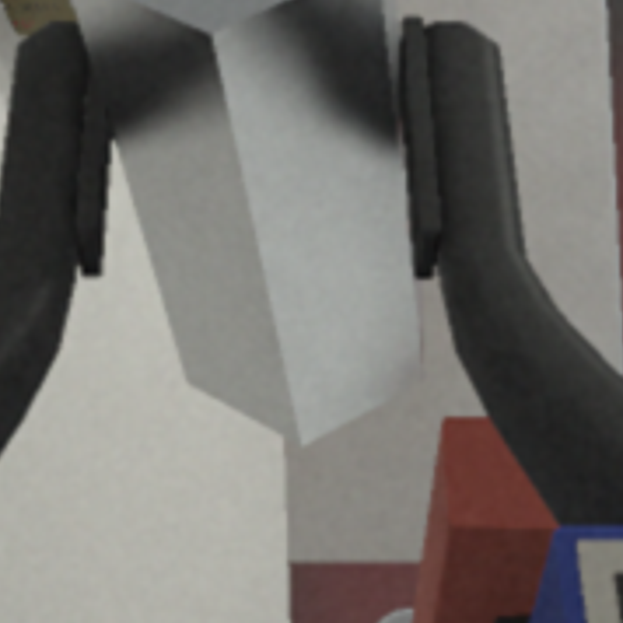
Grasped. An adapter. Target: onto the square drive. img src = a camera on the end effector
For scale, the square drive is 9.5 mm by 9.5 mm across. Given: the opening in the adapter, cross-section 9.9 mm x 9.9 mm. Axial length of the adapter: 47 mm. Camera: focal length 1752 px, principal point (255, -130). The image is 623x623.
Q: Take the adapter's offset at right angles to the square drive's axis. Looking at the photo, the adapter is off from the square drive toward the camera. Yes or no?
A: No

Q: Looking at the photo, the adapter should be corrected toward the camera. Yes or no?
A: Yes

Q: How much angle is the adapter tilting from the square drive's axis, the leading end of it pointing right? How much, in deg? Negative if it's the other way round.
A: 7

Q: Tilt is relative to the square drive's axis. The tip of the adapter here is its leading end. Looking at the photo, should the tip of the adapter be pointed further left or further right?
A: It should be pointed further left.

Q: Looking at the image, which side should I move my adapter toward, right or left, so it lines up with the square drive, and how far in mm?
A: Right, 16.7 mm

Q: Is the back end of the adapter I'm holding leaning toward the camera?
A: Yes.

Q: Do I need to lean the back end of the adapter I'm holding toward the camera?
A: No.
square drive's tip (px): (504, 470)
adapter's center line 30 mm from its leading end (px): (260, 82)
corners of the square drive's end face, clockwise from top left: (440, 416), (556, 416), (570, 527), (449, 527)
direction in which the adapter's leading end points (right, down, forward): [0.12, 0.71, 0.70]
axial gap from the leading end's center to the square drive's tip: 12.5 mm
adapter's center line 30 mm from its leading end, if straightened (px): (317, 77)
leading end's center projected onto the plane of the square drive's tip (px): (304, 404)
